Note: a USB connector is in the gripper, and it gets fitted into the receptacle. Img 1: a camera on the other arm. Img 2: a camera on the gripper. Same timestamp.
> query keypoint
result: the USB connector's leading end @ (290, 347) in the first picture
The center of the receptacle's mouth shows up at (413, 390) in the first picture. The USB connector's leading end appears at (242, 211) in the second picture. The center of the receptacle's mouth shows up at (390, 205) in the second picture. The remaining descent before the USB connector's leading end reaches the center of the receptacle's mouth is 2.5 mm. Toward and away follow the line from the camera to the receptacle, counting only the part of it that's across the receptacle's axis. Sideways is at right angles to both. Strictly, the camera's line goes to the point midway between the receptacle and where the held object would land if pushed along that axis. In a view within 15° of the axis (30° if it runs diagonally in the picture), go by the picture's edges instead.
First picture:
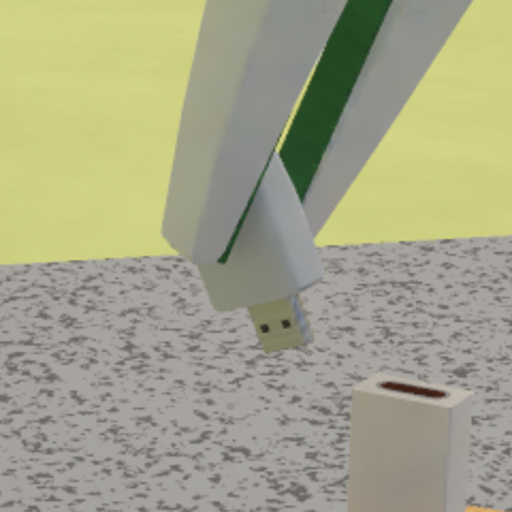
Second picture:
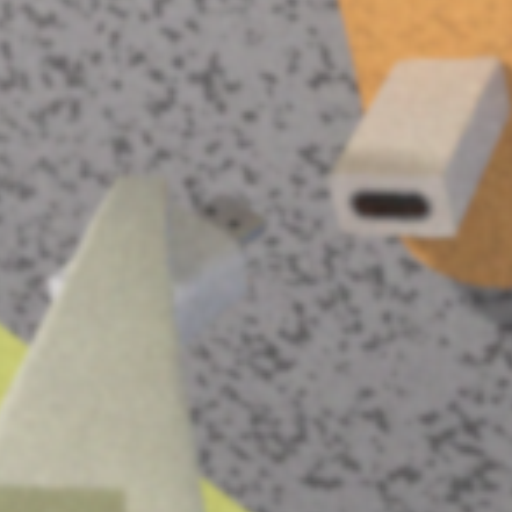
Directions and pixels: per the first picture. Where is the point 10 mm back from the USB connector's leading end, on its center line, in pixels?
(262, 273)
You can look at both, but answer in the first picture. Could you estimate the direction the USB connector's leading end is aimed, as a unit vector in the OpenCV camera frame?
[0.31, 0.91, 0.28]
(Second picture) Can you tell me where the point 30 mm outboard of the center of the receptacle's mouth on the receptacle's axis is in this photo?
(307, 364)
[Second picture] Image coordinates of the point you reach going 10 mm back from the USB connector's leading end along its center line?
(184, 256)
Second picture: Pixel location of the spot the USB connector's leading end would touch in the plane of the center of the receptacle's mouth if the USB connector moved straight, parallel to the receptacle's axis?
(250, 200)
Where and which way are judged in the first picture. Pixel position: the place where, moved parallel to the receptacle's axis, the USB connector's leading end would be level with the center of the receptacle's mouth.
(289, 366)
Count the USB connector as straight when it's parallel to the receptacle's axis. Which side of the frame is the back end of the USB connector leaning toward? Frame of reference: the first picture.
Left
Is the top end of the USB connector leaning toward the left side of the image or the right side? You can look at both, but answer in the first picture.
Left side
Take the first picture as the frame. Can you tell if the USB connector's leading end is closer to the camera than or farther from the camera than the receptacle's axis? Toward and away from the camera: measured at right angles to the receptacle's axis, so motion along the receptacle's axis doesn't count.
Farther
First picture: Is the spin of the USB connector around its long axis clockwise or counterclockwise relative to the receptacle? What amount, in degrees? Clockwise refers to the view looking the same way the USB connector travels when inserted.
11° clockwise
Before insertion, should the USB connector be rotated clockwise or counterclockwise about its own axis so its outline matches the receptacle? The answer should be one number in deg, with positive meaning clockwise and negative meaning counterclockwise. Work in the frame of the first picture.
-11
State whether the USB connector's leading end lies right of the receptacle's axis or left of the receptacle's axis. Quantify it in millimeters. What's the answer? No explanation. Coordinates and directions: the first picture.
15.8 mm left
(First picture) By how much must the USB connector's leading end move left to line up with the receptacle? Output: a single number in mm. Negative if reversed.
-15.8
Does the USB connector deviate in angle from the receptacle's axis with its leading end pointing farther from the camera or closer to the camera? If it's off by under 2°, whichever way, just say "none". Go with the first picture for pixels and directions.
Closer
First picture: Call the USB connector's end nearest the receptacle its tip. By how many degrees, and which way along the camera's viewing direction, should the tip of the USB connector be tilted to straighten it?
8° away from the camera
